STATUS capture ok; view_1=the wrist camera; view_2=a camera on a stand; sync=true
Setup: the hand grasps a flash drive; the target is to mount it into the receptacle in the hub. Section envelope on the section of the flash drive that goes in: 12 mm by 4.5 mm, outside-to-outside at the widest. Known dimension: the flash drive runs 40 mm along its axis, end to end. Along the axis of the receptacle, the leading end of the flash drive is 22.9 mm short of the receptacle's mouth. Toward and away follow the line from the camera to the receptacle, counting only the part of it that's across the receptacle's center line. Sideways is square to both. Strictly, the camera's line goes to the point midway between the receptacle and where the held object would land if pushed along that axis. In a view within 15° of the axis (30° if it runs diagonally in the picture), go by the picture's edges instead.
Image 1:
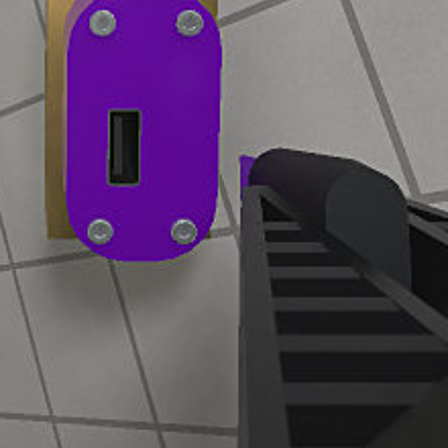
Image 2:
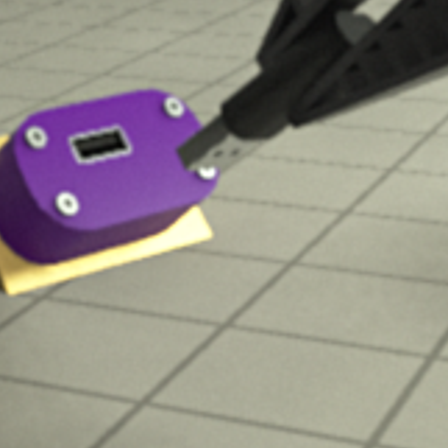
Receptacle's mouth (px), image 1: (124, 147)
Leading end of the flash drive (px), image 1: (257, 199)
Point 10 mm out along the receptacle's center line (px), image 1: (131, 167)
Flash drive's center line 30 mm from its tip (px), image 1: (330, 230)
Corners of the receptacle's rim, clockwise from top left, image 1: (110, 110), (139, 110), (137, 183), (109, 183)
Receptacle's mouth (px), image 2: (100, 144)
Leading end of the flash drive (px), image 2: (198, 159)
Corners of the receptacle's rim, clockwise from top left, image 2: (69, 139), (119, 128), (129, 150), (80, 161)
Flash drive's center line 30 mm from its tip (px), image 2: (319, 64)
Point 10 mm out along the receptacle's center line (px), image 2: (125, 118)
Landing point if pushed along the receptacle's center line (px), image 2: (134, 217)
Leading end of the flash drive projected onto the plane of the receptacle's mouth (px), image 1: (218, 148)
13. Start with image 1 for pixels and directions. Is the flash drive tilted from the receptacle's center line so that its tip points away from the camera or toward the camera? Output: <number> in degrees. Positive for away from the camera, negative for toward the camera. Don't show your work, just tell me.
13
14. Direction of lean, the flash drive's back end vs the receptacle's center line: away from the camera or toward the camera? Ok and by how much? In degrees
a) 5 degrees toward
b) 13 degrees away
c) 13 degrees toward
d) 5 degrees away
c
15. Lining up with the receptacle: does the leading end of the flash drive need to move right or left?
Left
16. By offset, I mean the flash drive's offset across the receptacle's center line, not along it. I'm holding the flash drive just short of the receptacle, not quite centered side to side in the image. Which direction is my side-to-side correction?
Leftward.
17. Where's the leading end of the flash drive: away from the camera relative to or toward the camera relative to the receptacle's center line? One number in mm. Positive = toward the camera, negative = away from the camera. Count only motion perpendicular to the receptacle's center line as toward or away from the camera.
-8
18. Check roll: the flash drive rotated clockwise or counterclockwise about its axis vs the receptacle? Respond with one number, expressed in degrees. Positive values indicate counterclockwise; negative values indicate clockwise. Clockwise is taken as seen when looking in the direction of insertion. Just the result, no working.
0
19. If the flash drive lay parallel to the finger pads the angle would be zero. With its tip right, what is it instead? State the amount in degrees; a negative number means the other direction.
2
